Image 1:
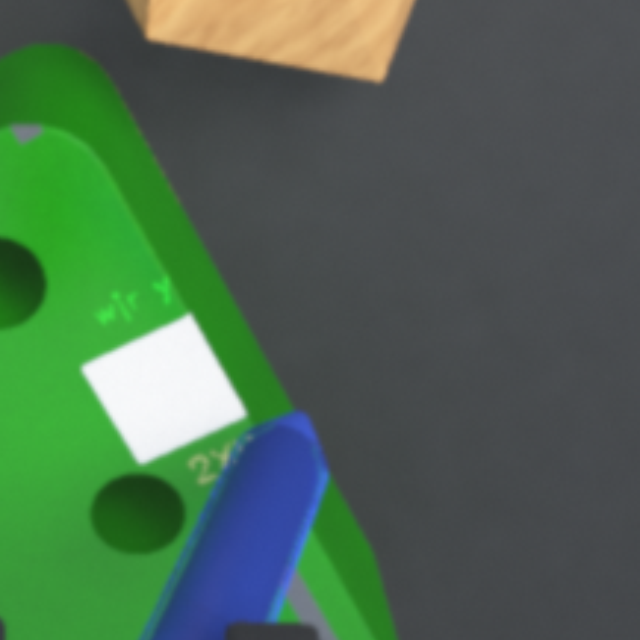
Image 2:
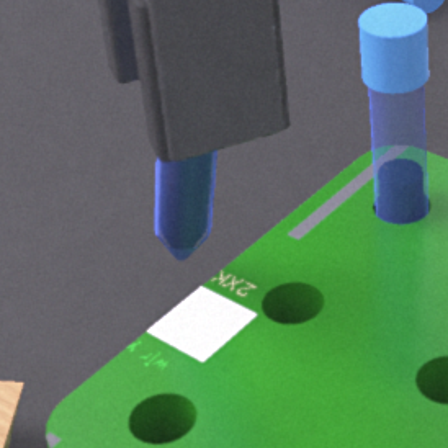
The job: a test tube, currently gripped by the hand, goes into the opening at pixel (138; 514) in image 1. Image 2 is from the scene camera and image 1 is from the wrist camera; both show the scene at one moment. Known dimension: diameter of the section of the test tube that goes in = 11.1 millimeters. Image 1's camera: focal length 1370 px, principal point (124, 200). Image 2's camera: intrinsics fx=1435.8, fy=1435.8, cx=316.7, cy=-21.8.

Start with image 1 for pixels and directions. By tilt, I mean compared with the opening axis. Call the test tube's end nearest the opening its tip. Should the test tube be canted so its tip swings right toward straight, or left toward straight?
Left

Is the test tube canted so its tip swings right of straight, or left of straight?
Right

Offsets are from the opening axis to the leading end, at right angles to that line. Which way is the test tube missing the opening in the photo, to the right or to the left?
It's missing it to the right.

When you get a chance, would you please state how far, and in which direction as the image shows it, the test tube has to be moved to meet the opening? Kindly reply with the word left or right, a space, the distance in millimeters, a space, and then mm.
left 21.0 mm

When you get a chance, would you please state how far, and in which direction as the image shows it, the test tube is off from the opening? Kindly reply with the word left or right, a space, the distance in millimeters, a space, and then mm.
right 21.0 mm

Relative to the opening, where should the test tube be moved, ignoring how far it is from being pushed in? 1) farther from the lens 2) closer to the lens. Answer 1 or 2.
1

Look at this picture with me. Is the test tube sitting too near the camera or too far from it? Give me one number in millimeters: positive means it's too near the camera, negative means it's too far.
+13.6 mm

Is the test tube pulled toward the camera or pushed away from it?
pulled
